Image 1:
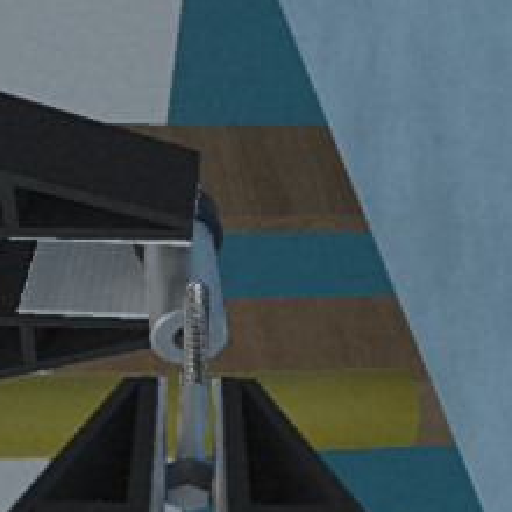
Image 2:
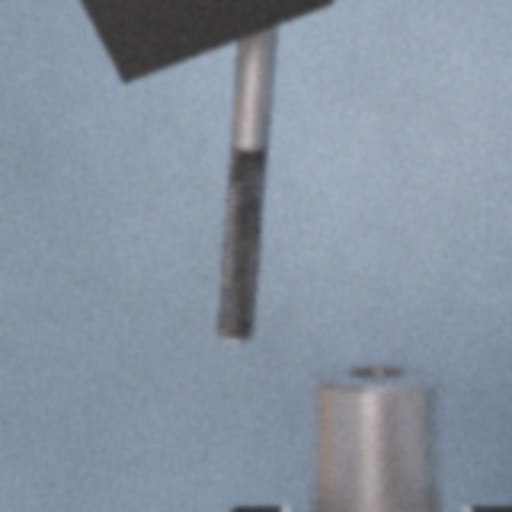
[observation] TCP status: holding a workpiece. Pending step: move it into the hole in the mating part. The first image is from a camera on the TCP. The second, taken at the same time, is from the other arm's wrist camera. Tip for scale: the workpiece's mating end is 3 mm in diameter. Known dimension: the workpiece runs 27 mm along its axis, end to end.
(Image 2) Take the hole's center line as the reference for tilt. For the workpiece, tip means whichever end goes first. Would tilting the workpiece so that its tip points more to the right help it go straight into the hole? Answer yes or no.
yes
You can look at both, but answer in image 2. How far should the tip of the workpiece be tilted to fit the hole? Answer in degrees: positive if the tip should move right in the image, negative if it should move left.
+5.0°
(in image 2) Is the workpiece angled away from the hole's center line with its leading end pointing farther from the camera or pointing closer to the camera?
farther
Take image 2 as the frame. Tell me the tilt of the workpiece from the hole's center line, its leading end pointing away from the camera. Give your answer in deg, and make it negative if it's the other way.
7.7
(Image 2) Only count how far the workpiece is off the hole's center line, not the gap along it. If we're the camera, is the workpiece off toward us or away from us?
away from us
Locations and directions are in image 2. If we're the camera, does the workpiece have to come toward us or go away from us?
toward us
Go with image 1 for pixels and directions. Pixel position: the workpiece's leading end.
[198, 289]
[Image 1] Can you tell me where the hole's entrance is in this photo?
[189, 338]
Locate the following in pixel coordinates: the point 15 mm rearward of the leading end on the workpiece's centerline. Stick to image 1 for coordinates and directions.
[193, 395]
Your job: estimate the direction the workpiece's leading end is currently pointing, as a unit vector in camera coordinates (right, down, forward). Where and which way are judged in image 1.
[0.05, -0.59, 0.81]
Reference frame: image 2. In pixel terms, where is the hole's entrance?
[375, 372]
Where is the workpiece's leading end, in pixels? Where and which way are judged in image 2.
[234, 336]
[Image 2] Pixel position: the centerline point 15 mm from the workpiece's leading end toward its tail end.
[250, 137]
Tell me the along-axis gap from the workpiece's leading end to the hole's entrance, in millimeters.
2.5
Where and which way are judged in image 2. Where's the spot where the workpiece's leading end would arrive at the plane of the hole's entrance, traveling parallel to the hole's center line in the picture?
[235, 369]
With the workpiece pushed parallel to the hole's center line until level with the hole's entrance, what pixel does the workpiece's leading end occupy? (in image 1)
[196, 275]
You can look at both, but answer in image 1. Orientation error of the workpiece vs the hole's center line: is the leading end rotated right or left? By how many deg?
7.7° right
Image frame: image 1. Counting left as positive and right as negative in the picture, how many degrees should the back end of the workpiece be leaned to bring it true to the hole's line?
-7.7°
